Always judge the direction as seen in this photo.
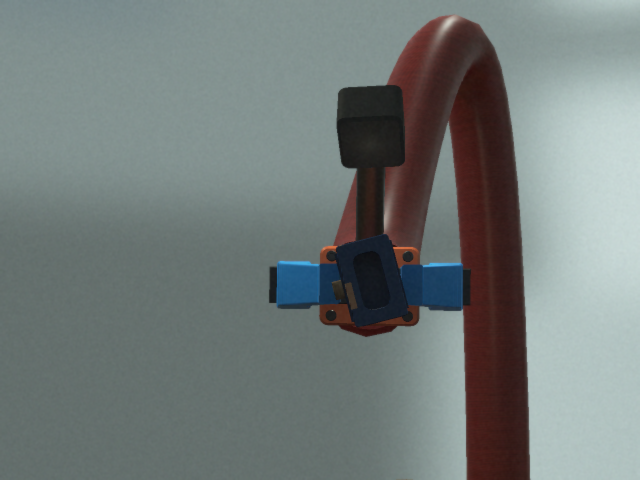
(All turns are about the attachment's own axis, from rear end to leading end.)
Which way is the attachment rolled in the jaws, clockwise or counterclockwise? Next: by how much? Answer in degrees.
Counterclockwise, 15°

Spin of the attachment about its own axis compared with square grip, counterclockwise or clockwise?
Counterclockwise
